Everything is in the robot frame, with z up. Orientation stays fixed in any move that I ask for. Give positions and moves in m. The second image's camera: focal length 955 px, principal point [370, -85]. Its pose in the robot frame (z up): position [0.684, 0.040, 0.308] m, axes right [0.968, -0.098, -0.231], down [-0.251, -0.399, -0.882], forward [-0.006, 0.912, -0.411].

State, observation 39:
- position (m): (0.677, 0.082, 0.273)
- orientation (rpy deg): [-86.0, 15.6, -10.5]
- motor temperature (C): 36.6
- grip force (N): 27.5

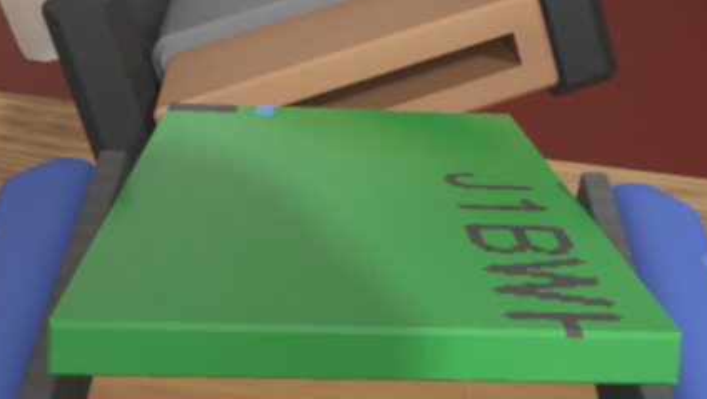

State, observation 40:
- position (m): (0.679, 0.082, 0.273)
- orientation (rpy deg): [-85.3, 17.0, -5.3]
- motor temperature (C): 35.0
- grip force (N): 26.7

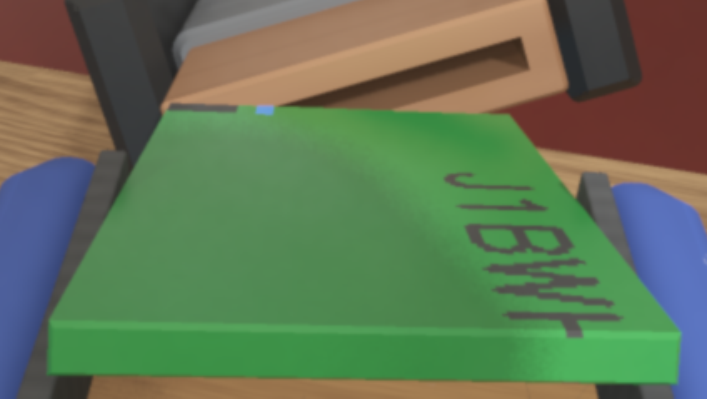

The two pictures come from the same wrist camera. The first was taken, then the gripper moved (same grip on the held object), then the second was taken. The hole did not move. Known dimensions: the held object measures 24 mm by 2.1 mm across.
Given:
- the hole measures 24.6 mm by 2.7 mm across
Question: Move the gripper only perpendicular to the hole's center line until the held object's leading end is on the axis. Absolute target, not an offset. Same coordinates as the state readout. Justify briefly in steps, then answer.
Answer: Now at (0.679, 0.082, 0.273)
Move by (0.002, 0.000, 0.000)
x: 0.679 + 0.002 = 0.681
y: 0.082 + 0.000 = 0.082
z: 0.273 + 0.000 = 0.273
Final answer: (0.681, 0.082, 0.273)

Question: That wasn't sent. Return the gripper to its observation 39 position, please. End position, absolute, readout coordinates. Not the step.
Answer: (0.677, 0.082, 0.273)

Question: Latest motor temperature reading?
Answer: 35.0 C
